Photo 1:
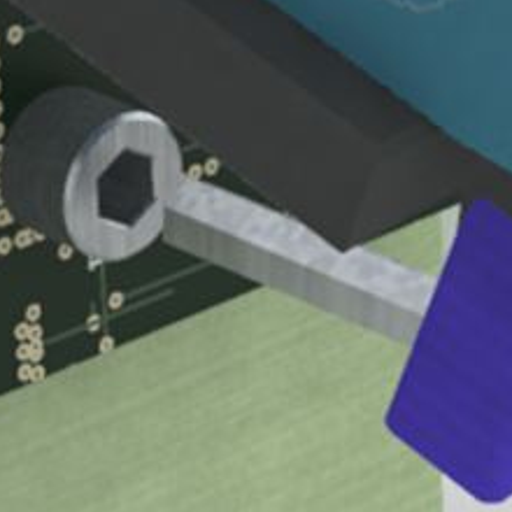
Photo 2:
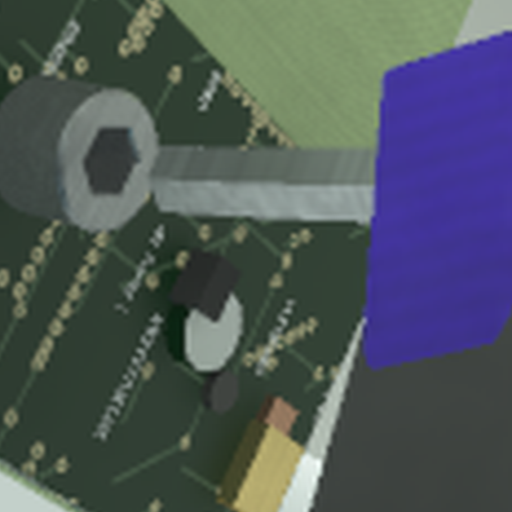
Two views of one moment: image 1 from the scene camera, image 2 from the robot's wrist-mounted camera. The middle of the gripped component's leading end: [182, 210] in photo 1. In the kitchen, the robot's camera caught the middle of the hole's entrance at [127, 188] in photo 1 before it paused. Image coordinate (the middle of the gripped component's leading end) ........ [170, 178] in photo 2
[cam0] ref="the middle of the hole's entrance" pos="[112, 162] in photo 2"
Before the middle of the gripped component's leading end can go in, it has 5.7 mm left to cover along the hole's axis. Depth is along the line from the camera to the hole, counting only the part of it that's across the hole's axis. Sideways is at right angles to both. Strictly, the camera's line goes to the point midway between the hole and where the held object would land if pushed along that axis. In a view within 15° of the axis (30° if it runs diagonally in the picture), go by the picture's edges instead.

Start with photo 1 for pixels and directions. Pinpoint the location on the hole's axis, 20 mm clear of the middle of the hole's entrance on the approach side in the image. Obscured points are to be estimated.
[329, 274]

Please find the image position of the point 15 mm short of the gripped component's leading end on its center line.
[357, 284]

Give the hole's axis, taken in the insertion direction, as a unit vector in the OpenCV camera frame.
[-0.71, -0.31, 0.63]

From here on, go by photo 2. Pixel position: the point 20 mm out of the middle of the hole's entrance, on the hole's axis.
[337, 214]

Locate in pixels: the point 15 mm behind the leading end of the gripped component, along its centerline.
[337, 184]

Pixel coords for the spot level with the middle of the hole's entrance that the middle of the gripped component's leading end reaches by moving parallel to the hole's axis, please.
[111, 164]

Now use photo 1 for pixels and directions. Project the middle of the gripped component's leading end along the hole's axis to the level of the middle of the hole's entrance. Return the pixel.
[127, 187]

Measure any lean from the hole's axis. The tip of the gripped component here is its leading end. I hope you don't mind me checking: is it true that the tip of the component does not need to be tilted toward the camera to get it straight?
Yes

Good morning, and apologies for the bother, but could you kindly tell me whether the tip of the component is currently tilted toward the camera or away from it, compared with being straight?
Toward

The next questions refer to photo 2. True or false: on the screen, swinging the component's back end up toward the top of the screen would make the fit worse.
True

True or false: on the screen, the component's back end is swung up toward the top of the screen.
True
